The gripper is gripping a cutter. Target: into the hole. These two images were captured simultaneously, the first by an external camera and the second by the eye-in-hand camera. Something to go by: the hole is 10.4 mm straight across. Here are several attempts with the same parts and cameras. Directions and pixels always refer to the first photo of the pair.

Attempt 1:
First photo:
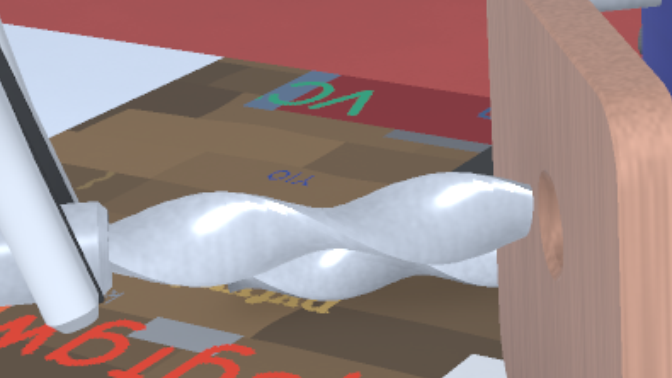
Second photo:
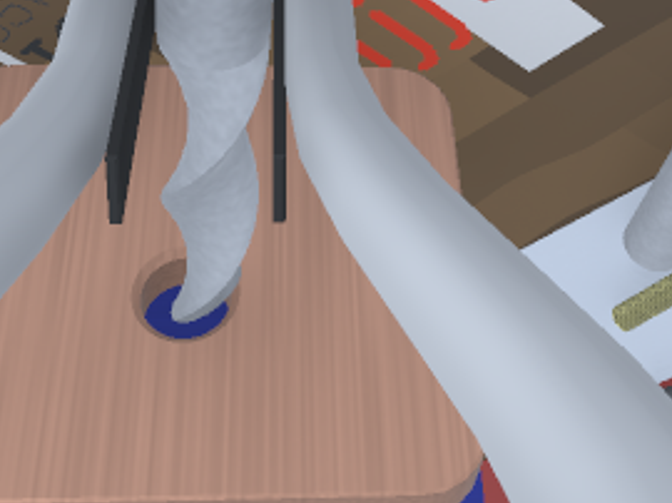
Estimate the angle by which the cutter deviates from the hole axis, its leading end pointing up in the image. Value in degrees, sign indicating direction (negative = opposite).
-1.9
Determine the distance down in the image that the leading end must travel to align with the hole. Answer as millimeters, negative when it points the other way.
2
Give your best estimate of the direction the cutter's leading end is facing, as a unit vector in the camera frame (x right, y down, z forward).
[0.97, -0.06, 0.24]
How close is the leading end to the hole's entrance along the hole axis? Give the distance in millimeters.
2 mm

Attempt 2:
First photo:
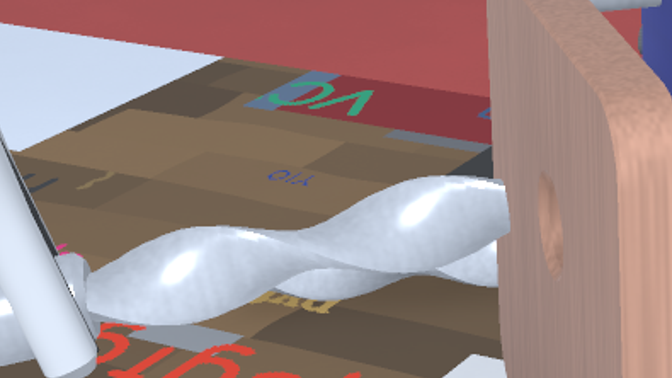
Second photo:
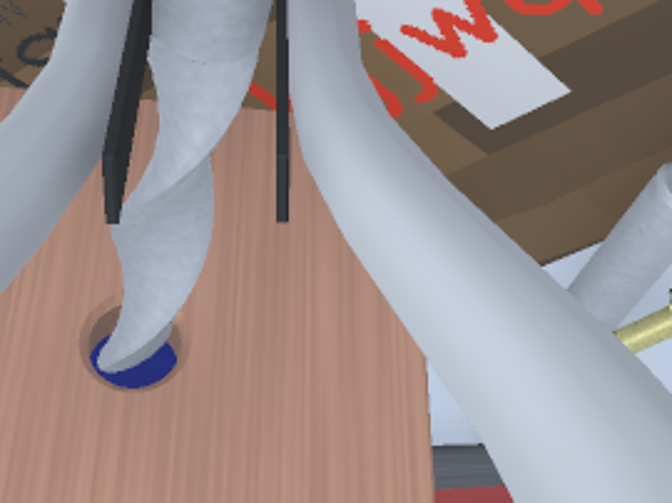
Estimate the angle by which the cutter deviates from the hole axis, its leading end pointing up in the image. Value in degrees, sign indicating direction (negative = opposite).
5.4
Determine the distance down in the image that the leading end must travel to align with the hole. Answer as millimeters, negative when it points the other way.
3
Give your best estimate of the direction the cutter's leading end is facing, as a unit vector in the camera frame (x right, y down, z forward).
[0.97, -0.20, 0.15]
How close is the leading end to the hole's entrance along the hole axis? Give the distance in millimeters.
5 mm

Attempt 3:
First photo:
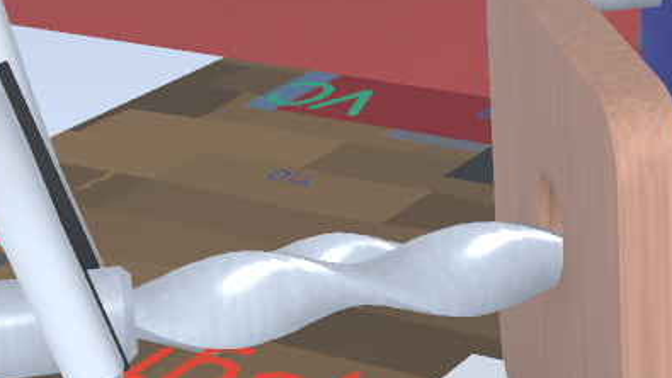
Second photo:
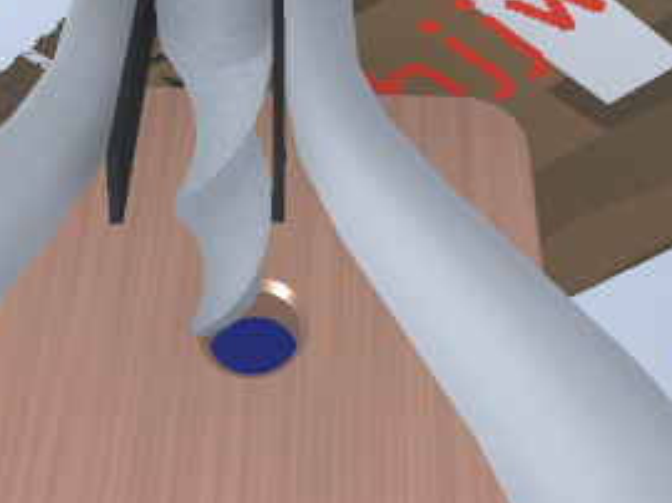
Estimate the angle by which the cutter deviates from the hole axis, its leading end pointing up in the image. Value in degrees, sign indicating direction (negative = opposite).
0.0
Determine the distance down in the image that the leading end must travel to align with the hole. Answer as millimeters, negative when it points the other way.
-4
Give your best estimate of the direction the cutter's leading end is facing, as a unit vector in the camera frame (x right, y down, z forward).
[0.96, -0.09, 0.26]
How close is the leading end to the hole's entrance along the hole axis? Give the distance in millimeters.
0 mm

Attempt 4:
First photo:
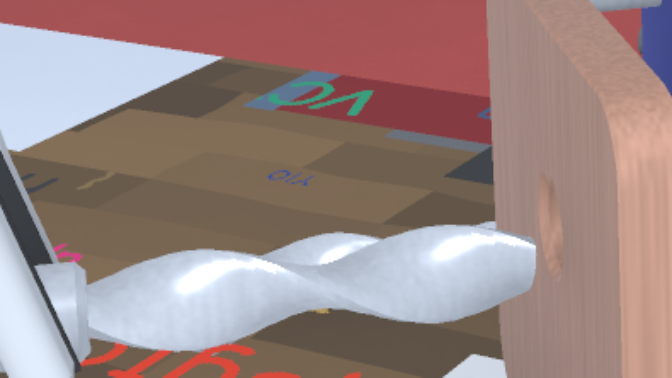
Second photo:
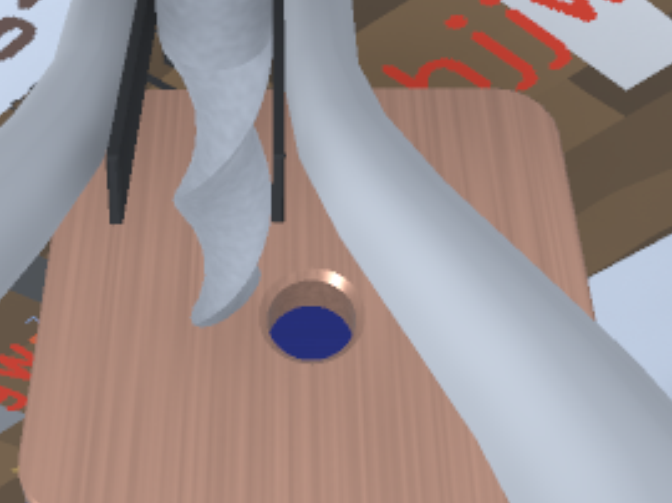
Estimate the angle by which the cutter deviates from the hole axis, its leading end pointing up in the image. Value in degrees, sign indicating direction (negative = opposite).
-1.3
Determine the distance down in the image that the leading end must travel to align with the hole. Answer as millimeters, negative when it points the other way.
-4
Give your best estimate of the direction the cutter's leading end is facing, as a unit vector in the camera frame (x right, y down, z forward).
[0.96, -0.06, 0.26]
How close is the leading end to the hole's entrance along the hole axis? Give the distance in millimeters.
5 mm
